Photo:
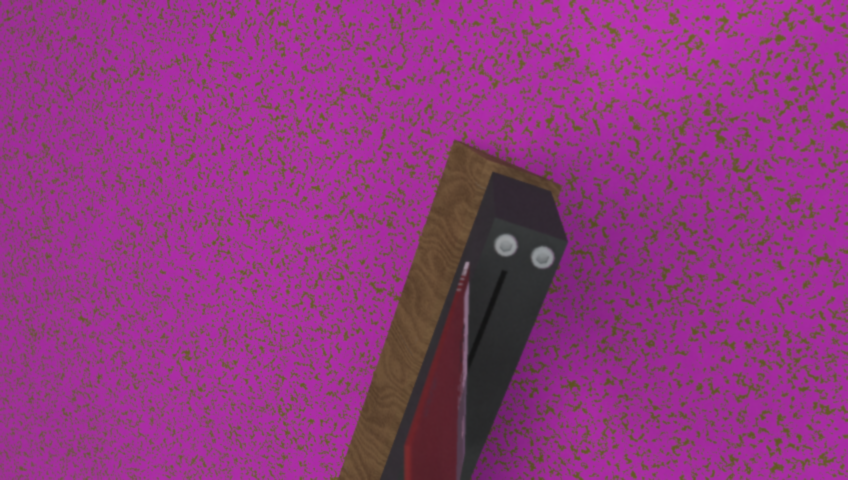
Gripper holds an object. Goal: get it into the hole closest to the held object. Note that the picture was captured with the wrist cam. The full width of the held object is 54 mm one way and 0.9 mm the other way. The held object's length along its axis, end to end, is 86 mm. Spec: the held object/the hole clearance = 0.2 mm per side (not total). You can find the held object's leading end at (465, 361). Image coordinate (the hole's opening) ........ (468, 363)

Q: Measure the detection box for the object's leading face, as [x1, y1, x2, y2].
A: [461, 267, 469, 448]
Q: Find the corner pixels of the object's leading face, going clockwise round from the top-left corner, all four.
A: (465, 267), (469, 267), (464, 448), (461, 448)
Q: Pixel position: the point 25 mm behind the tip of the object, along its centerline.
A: (454, 408)
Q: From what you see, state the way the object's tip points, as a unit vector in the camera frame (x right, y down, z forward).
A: [0.16, -0.28, 0.95]
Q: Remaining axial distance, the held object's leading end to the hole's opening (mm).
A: 1.1 mm
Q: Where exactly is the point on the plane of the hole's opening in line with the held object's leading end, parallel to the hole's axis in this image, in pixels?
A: (465, 359)
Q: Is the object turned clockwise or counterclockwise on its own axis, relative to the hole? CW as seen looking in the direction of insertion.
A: Counterclockwise
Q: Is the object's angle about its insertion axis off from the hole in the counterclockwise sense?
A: Yes.
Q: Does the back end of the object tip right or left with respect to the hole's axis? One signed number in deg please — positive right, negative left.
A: -4.8
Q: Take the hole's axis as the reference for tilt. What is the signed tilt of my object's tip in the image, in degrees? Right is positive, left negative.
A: 4.8°
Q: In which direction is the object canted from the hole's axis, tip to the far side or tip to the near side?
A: Far side
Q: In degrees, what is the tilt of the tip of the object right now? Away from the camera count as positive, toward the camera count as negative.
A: +2.0°
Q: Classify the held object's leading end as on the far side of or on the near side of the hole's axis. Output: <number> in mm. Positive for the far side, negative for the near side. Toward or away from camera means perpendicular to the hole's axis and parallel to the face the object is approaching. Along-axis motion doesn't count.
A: -1.1
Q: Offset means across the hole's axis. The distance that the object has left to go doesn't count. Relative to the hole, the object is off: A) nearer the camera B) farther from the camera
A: A
